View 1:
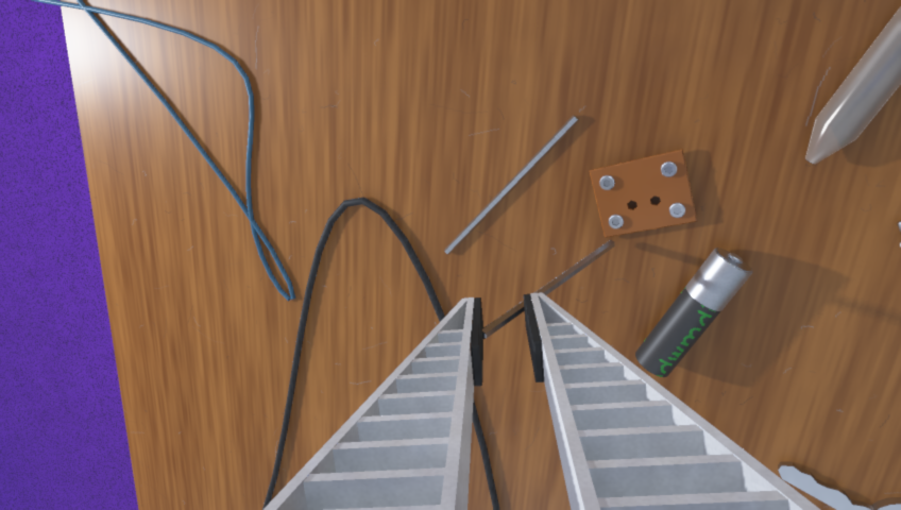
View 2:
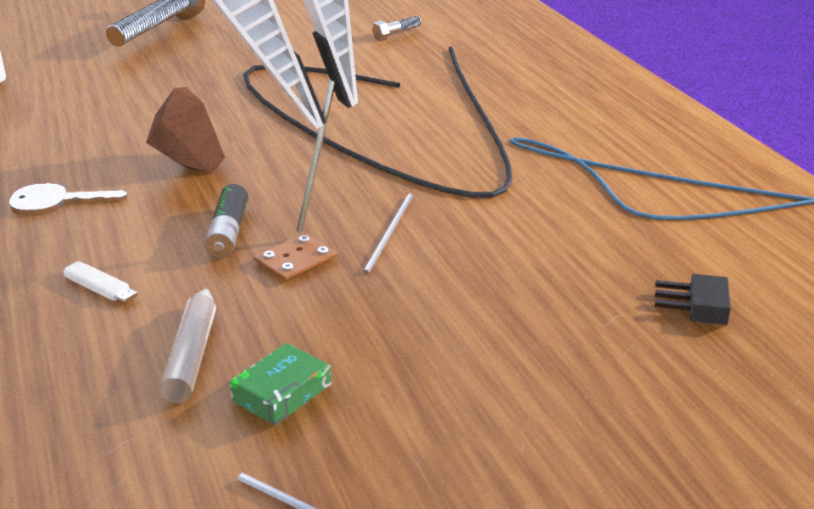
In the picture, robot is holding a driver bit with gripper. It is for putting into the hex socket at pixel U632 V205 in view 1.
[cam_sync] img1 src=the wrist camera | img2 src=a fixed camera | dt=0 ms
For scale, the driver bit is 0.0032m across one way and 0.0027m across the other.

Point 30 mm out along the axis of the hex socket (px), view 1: (621, 227)
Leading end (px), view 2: (299, 231)
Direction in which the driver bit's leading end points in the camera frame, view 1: [0.66, -0.35, 0.66]
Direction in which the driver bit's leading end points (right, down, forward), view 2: [-0.24, 0.93, 0.29]
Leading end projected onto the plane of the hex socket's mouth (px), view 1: (611, 243)
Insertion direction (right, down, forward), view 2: [0.01, 0.85, 0.53]
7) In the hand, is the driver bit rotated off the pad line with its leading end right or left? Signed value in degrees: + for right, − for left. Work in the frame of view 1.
39
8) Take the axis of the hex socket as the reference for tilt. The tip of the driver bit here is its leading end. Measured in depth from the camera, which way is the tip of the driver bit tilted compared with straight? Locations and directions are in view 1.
Toward the camera
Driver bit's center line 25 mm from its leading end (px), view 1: (576, 268)
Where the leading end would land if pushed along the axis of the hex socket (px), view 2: (299, 232)
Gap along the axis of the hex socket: 1 mm
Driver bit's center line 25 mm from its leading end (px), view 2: (310, 183)
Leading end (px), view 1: (611, 243)
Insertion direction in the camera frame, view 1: [0.38, -0.30, 0.87]
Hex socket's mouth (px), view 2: (299, 249)
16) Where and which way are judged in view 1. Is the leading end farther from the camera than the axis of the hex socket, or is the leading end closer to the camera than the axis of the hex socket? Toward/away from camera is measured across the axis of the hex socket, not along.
Farther
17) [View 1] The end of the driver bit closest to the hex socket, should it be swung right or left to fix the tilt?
It should be swung left.
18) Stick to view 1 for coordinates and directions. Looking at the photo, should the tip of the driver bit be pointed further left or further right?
It should be pointed further left.
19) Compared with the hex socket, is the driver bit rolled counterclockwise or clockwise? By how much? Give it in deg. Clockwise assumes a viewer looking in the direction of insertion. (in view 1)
Can't tell exactly from this view: probably between 31 degrees clockwise and 2 degrees clockwise. I'd look again from closer, or from another side.
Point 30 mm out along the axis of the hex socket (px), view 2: (294, 194)
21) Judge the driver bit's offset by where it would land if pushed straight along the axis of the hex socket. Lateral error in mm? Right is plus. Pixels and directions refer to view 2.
1 mm
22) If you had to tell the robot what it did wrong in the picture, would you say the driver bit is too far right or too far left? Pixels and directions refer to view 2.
I'd say it's too far right.
